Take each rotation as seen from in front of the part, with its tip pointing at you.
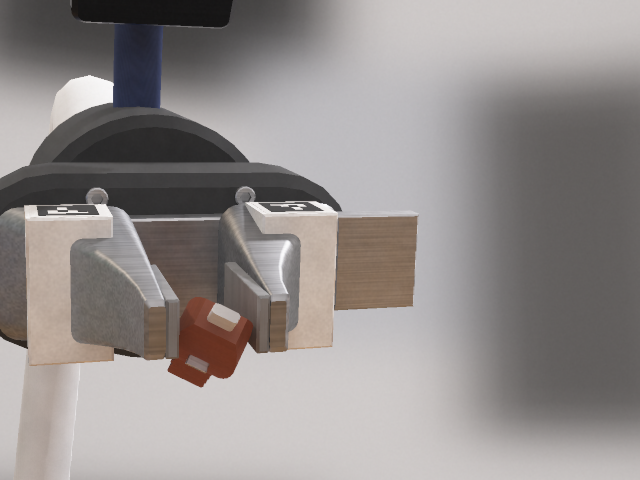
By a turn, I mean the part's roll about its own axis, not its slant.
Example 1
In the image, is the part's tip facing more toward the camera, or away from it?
Toward

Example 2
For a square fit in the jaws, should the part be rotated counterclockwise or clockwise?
Counterclockwise
